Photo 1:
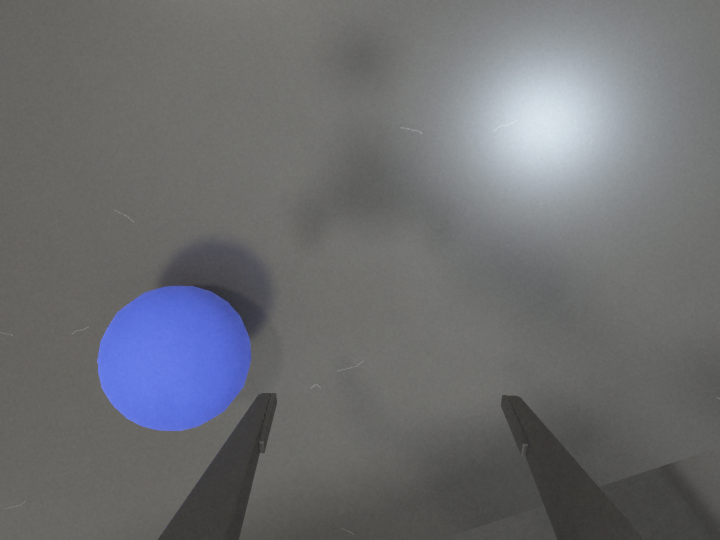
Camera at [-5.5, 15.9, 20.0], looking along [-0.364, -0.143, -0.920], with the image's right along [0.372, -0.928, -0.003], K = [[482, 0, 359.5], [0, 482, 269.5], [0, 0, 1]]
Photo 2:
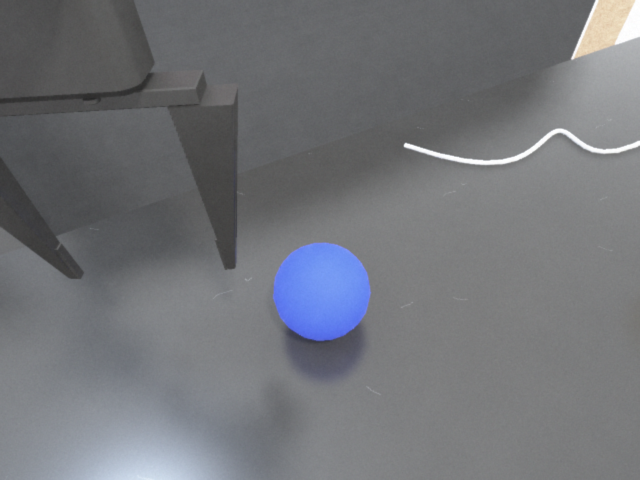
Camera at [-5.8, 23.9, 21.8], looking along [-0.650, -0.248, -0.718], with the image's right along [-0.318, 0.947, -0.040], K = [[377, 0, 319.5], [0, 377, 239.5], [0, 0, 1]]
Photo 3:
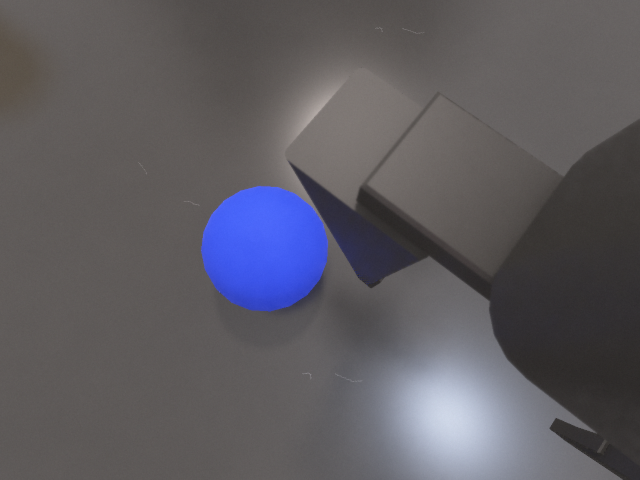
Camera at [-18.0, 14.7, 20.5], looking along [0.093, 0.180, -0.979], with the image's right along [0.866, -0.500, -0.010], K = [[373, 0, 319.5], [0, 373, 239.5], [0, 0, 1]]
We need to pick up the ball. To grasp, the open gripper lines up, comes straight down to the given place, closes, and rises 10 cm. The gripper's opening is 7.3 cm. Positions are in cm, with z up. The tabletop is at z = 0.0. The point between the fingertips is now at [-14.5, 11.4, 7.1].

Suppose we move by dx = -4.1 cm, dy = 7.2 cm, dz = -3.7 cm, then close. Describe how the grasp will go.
It's held firmly, and lifts cleanly.

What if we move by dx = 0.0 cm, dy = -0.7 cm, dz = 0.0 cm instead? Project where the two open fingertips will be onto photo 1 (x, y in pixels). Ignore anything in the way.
[298, 404] and [520, 406]

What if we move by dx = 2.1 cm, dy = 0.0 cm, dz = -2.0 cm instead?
[304, 316] and [514, 318]
